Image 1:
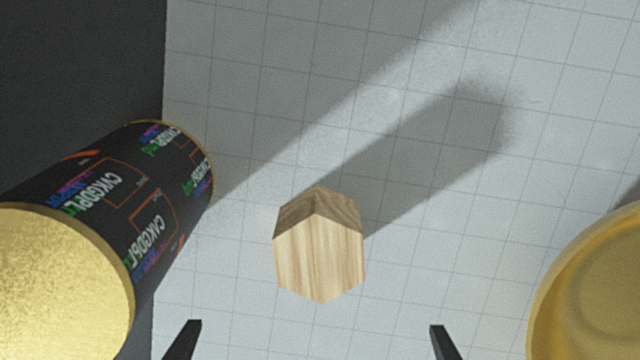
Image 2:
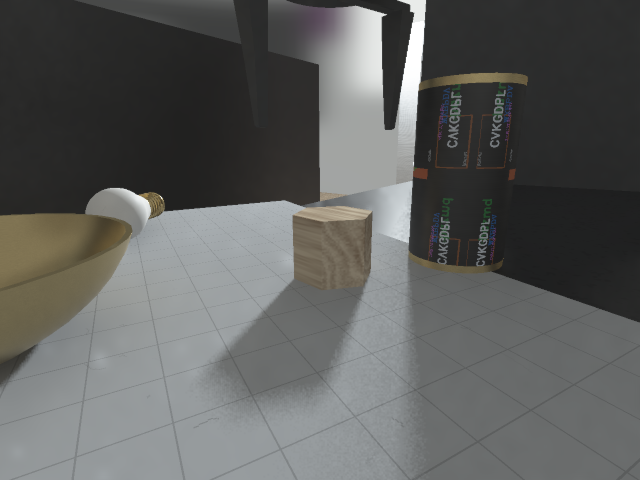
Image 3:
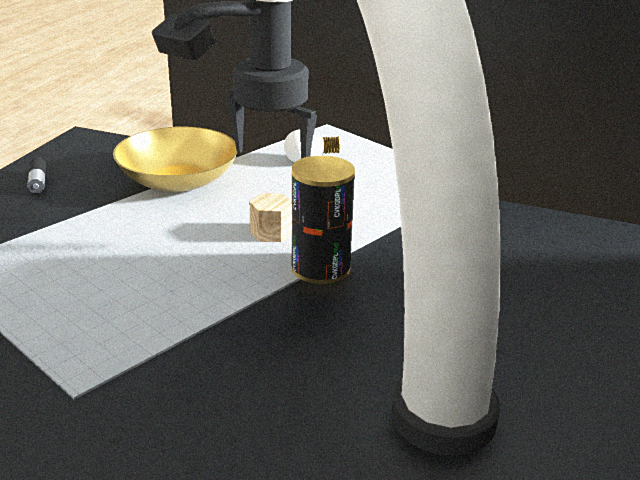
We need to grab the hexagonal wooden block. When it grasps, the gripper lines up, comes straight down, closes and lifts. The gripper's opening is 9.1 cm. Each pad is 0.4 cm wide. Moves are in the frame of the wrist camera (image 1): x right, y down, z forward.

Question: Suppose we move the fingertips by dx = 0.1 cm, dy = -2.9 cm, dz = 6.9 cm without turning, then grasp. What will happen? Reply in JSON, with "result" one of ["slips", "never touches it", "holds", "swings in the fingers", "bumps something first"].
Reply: {"result": "holds"}
